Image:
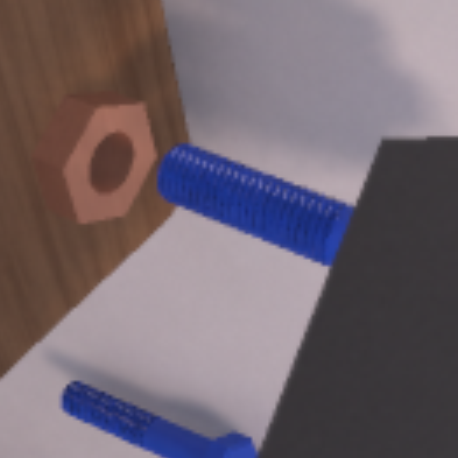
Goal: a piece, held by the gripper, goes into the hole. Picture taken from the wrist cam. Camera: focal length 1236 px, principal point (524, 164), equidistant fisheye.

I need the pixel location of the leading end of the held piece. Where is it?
(176, 171)
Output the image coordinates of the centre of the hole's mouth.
(111, 163)
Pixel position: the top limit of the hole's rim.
(124, 132)
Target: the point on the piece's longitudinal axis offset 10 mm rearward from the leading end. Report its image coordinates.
(255, 203)
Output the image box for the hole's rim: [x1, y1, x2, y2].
[88, 131, 133, 194]
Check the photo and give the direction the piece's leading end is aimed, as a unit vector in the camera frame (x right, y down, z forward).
[-0.88, -0.28, 0.39]
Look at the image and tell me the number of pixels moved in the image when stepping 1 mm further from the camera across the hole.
6.2
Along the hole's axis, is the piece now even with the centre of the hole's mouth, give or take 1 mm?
No
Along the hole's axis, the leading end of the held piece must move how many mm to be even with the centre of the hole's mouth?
9.5 mm
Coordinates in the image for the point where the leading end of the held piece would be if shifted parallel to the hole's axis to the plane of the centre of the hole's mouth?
(107, 143)
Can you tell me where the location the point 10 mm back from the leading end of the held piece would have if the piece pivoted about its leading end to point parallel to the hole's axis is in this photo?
(256, 204)
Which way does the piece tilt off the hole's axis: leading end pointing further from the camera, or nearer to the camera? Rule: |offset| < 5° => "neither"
neither
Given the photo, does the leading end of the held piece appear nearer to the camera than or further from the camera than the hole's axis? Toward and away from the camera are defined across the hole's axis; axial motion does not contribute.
Nearer
